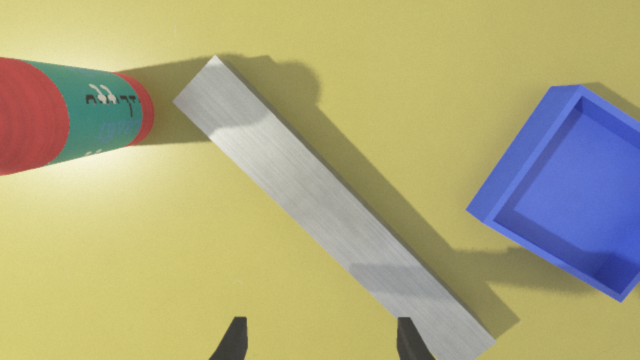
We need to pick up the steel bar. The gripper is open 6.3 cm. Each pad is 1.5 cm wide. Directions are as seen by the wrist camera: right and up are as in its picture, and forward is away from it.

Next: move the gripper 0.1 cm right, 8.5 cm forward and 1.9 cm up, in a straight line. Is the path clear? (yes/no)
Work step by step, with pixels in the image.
Path of the gripper's tip: (322, 332) to (322, 248)
Height above the table: 8.4 cm to -0.4 cm
After 5.6 cm, a finger hits the steel bar at (378, 282).
Answer: no
